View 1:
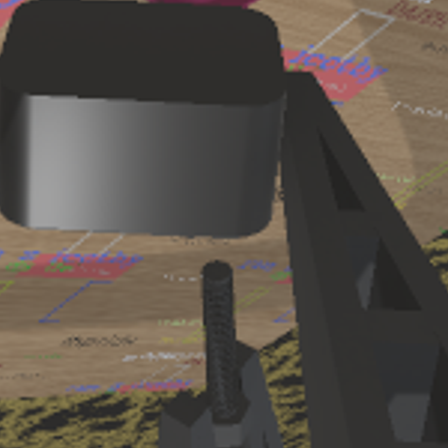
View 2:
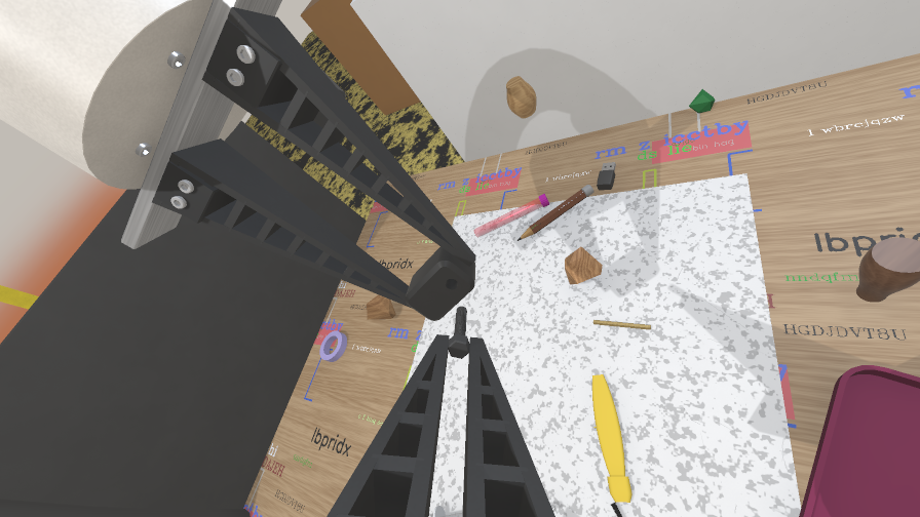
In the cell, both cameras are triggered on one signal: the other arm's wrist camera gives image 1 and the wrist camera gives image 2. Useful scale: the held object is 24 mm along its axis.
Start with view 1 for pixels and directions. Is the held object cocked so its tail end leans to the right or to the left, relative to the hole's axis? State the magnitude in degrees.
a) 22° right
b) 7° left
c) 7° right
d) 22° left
c
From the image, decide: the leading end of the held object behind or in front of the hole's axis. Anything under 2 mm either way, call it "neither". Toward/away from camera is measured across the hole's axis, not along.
behind
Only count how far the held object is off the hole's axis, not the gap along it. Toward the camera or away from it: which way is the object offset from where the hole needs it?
Away
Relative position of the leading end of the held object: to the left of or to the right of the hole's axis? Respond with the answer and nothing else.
right
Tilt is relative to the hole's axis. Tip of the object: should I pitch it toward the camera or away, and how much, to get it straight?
Toward, 4°
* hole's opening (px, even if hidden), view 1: (204, 184)
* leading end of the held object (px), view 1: (216, 270)
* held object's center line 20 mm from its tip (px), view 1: (223, 402)
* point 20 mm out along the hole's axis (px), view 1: (192, 320)
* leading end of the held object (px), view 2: (461, 310)
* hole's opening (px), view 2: (451, 284)
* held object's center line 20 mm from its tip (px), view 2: (459, 342)
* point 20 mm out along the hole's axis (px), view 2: (447, 314)
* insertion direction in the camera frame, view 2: [0.06, -0.48, 0.87]
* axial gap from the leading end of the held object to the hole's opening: 16.4 mm
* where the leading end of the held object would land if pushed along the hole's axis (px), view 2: (463, 286)
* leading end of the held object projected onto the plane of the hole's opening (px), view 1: (227, 160)
